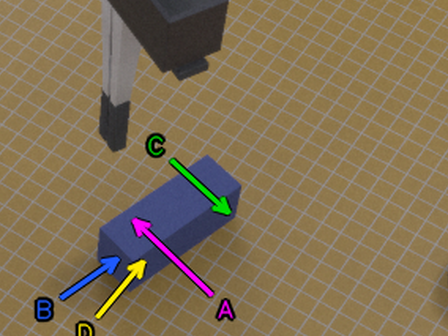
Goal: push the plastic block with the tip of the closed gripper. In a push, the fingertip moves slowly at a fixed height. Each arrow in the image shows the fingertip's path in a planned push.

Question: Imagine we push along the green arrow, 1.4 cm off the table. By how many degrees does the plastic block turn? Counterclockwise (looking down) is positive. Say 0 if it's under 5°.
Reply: -38
